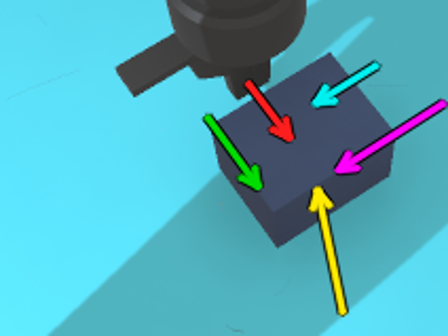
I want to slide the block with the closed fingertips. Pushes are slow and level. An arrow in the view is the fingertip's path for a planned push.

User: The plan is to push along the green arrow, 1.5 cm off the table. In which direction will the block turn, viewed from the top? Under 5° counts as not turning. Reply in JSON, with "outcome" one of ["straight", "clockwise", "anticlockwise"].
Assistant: {"outcome": "anticlockwise"}
